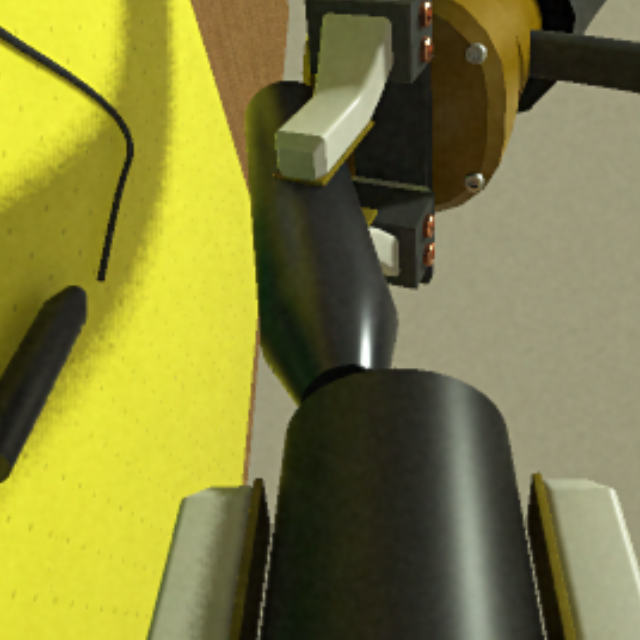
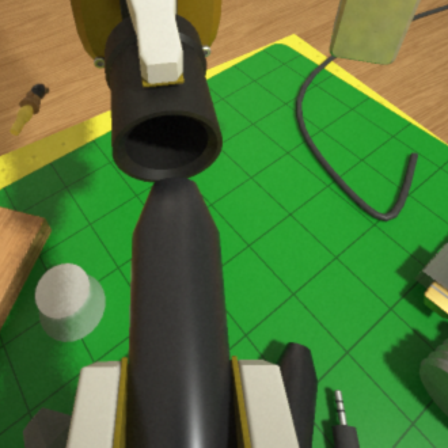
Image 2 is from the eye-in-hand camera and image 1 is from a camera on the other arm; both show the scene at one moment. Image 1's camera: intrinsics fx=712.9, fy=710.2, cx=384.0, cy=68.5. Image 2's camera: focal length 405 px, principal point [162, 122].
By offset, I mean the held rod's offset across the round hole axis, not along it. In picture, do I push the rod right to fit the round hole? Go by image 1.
Yes
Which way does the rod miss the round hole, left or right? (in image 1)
left
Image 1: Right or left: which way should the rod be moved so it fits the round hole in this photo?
right
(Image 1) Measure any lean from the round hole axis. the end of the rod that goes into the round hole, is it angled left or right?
right
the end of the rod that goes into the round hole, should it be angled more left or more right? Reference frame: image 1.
left
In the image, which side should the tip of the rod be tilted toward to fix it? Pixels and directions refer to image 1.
Left
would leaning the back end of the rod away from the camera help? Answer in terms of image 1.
no
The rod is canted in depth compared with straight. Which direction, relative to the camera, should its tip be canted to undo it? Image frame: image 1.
Away from the camera
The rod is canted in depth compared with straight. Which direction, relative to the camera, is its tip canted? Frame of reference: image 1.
Toward the camera
